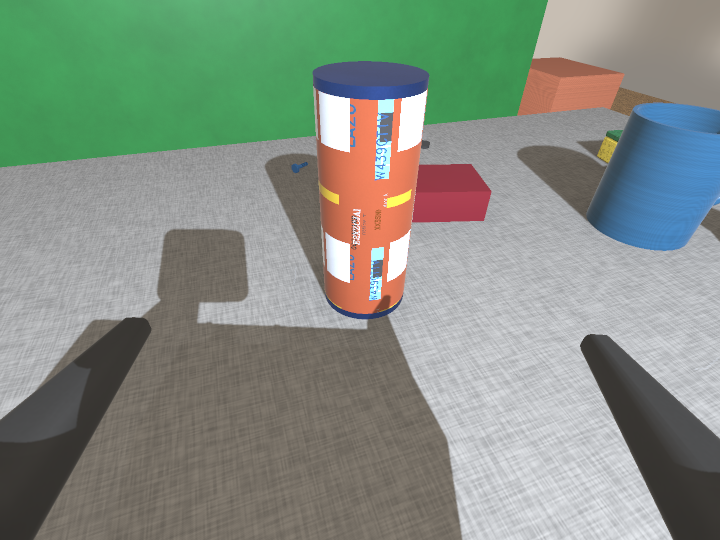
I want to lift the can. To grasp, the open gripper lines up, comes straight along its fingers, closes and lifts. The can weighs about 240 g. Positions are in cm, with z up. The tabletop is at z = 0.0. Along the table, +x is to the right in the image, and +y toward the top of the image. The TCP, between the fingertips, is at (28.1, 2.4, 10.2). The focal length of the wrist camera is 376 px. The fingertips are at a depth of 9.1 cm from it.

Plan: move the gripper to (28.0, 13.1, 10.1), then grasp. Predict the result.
It slips out as the fingers close.

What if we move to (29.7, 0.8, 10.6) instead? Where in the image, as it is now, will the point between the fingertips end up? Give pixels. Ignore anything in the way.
(444, 380)

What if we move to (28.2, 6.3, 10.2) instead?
(365, 241)

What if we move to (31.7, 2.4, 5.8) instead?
(475, 427)

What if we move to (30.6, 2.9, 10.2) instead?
(460, 317)
